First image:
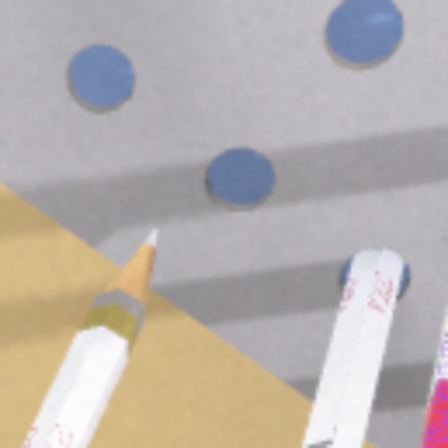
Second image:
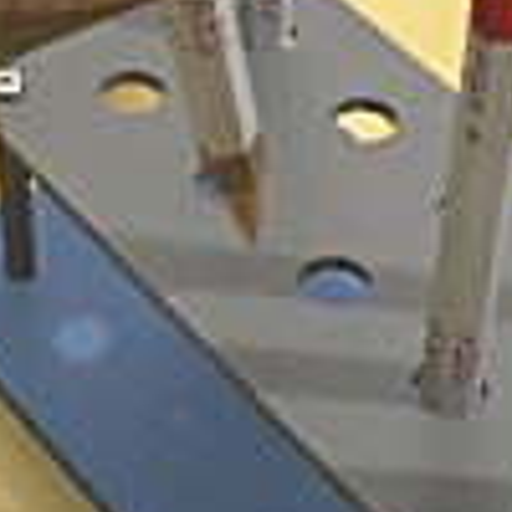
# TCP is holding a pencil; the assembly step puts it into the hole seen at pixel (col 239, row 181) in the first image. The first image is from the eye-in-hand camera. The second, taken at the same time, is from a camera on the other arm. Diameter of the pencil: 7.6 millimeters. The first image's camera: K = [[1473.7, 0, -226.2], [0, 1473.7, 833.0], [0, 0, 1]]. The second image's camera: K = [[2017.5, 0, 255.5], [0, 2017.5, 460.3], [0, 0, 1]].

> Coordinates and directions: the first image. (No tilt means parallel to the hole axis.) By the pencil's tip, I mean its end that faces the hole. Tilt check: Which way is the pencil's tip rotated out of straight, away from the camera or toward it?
The tip is rotated 14° toward the camera.
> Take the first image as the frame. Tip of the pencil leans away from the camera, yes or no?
No
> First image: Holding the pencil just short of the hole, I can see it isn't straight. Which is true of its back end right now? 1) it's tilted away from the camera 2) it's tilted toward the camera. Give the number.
1
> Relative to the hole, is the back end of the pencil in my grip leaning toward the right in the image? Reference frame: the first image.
No
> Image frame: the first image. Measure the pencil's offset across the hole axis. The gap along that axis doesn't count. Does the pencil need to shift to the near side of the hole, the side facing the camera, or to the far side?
near
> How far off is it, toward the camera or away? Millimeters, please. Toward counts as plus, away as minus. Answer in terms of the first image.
-7 mm
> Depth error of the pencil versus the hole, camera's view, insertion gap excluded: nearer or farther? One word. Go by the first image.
farther
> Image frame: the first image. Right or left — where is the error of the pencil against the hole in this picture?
Left
